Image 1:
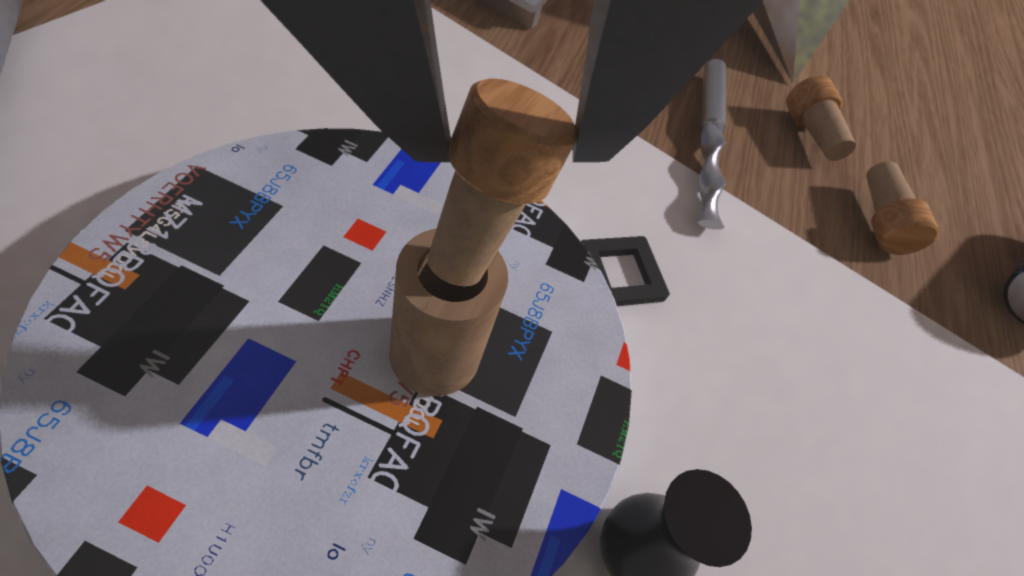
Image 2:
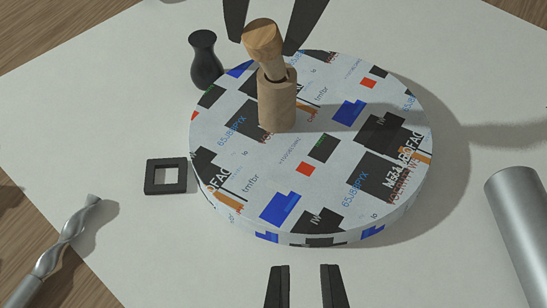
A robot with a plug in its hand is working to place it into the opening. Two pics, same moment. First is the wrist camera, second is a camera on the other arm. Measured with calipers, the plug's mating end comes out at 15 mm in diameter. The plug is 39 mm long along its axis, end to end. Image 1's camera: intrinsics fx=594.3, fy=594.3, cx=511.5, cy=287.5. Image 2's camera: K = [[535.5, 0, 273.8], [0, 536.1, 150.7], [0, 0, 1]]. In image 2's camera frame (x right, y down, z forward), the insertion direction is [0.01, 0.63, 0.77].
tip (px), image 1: (455, 265)
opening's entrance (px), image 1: (453, 271)
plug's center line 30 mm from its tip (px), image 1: (508, 148)
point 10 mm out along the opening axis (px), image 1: (459, 244)
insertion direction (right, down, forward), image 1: [-0.20, 0.54, 0.82]
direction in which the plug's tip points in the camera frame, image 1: [-0.39, 0.70, 0.60]
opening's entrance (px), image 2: (276, 74)
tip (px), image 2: (276, 72)
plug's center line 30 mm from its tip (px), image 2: (263, 41)
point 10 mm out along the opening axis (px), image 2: (276, 62)
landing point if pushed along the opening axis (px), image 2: (276, 74)
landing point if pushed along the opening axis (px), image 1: (453, 271)
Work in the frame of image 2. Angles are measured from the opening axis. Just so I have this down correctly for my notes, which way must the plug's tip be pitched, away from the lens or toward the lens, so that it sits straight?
Toward
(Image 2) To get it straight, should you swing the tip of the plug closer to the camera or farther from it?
closer
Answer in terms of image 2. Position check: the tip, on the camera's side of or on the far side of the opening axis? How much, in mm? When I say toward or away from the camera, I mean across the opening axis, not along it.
0.0 mm
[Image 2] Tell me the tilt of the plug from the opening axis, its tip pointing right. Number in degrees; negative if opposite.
14
